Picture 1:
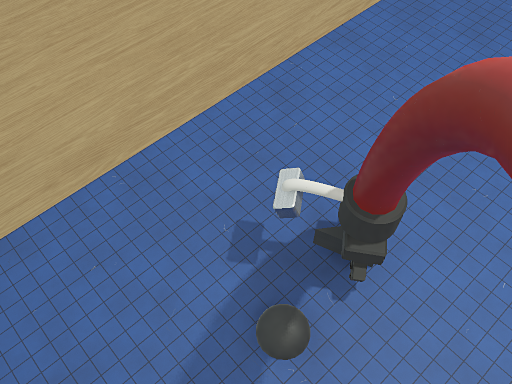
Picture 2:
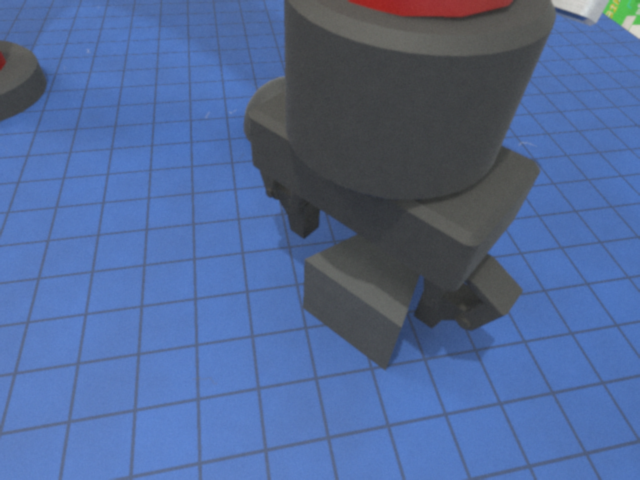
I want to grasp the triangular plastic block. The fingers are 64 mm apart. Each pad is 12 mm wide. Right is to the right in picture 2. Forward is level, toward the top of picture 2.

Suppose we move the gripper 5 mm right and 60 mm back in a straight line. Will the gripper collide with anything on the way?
Yes.
